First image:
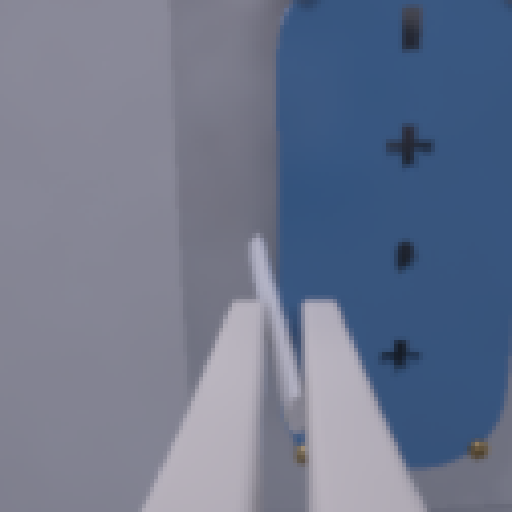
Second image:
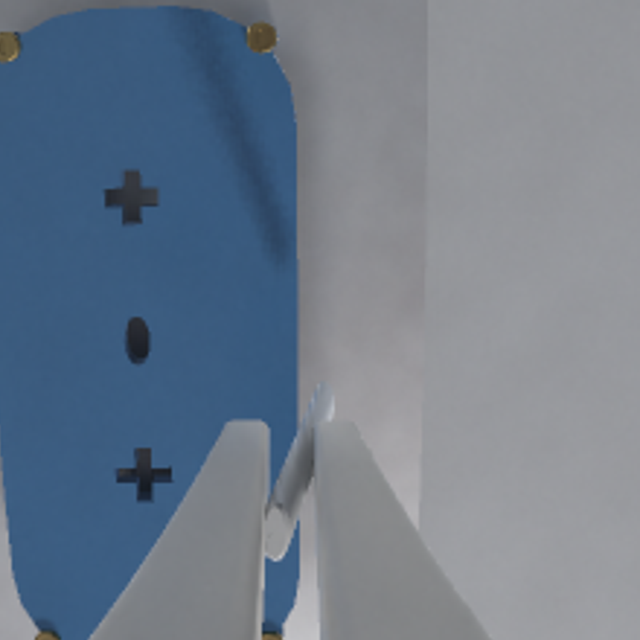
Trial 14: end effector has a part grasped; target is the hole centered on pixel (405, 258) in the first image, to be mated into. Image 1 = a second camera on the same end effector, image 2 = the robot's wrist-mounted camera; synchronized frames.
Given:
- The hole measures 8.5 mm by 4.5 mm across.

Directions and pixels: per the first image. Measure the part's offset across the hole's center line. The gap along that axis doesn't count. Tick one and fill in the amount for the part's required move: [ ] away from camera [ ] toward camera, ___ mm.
Away from camera, 11.3 mm
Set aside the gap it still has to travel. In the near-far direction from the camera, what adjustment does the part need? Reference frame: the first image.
Move it farther from the camera.
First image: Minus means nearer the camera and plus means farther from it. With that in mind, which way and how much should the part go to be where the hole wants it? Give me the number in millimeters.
+11.3 mm
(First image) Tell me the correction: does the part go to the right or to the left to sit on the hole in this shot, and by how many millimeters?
To the right, 30.1 millimeters
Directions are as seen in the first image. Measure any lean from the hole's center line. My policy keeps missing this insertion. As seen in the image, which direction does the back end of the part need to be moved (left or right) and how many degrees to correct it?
Left, 7 degrees
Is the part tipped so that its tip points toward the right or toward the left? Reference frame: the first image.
Its tip points toward the left.
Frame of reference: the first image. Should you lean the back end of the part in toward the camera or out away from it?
toward
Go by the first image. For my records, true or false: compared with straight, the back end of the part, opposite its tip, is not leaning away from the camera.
False
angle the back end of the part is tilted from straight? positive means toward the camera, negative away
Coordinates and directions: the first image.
-3°
